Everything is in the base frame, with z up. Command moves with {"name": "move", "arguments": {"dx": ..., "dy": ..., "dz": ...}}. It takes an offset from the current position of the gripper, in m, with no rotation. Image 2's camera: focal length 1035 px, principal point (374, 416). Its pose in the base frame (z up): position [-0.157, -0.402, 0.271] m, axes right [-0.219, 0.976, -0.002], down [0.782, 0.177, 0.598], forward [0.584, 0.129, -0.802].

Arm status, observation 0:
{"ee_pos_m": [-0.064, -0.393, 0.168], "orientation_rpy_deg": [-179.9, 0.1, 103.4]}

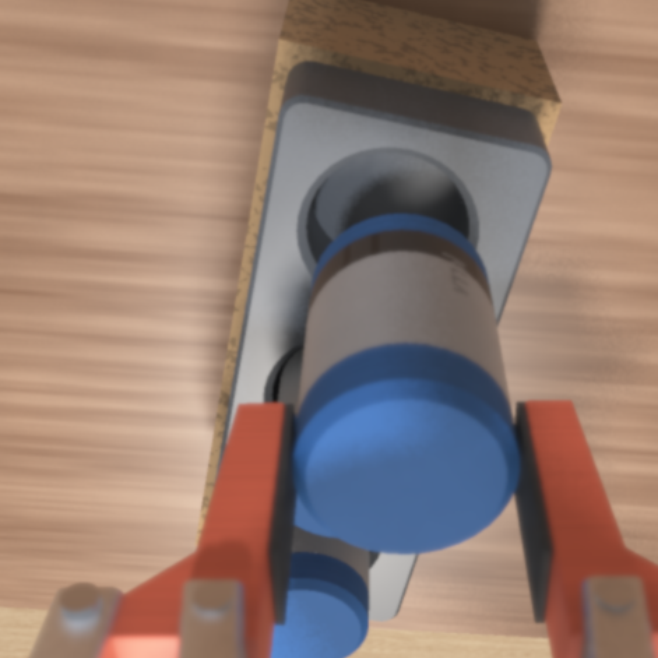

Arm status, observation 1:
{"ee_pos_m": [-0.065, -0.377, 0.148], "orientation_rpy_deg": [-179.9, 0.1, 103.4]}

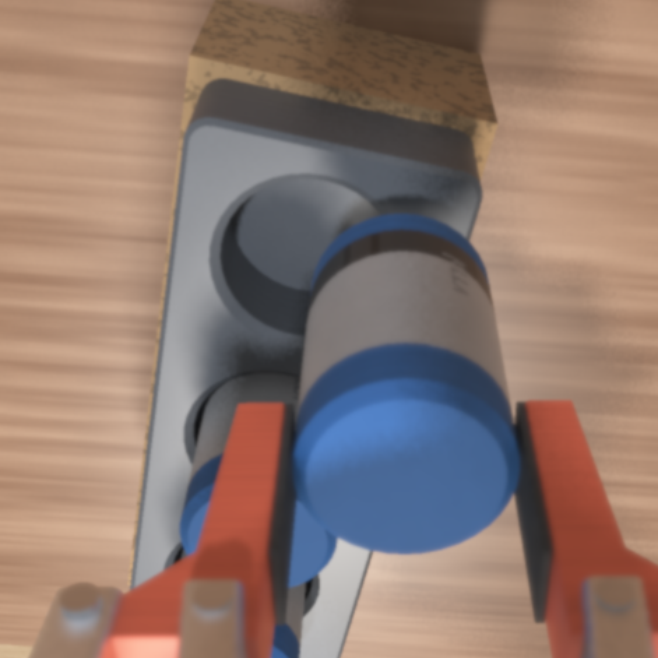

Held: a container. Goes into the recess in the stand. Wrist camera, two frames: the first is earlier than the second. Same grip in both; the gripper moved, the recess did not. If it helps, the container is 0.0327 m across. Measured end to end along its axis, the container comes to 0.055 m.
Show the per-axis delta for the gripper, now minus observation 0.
[-0.001, 0.016, -0.020]
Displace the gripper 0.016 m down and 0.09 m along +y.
{"name": "move", "arguments": {"dx": 0.000, "dy": 0.090, "dz": -0.016}}
